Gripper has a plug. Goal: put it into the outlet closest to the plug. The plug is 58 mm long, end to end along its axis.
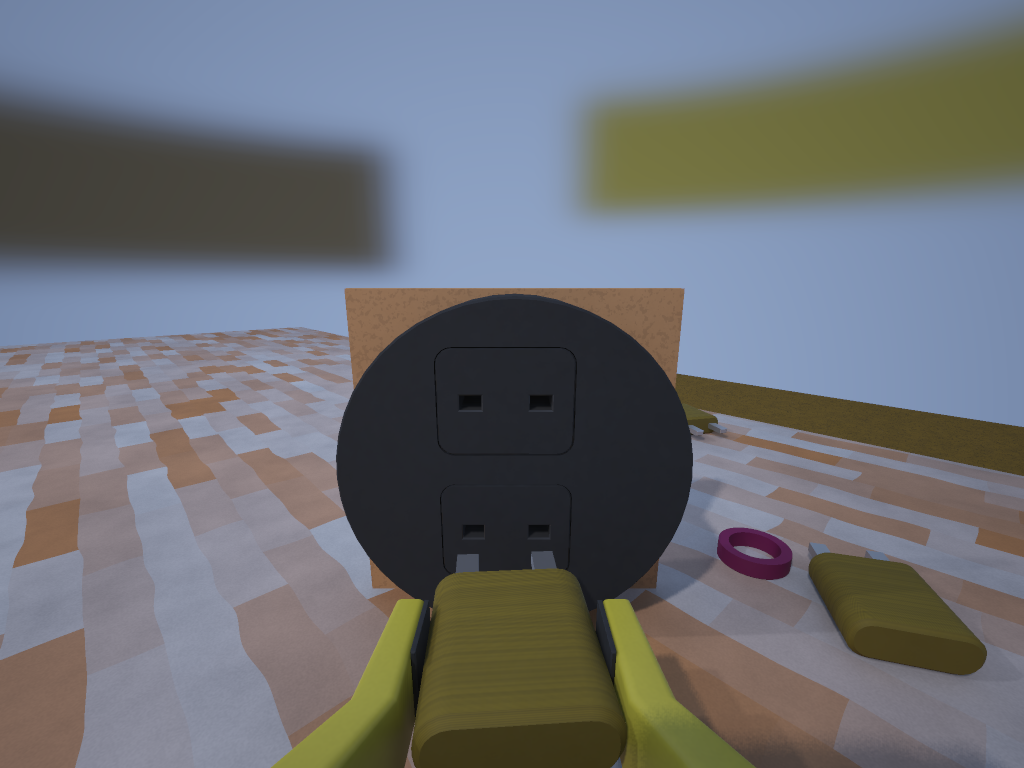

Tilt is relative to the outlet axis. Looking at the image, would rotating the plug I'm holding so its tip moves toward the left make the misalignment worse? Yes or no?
Yes

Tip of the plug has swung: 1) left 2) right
1

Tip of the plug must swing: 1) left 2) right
2

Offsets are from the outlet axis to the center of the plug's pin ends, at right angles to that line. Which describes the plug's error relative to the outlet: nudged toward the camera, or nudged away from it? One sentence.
It's nudged toward the camera.
